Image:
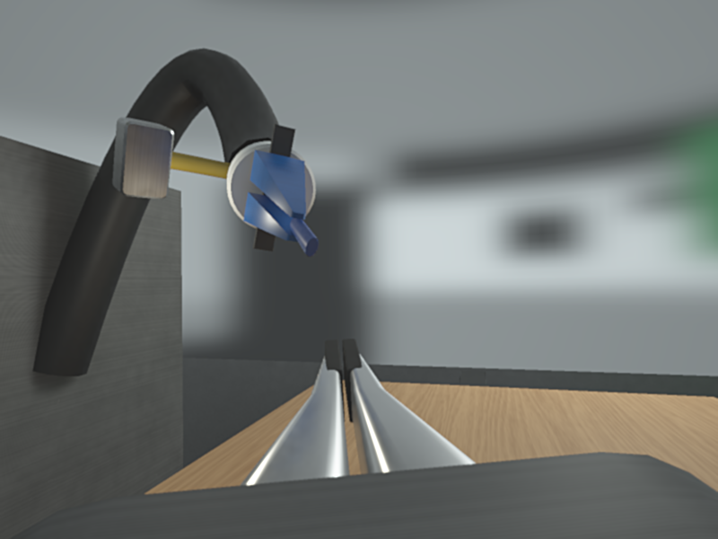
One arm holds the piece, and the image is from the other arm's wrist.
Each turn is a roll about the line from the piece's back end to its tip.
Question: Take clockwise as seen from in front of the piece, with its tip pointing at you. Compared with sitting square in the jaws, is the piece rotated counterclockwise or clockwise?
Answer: clockwise
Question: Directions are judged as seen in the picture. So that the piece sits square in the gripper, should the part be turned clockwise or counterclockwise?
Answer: counterclockwise
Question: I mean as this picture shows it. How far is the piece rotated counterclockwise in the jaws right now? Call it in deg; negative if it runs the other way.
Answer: -7.1
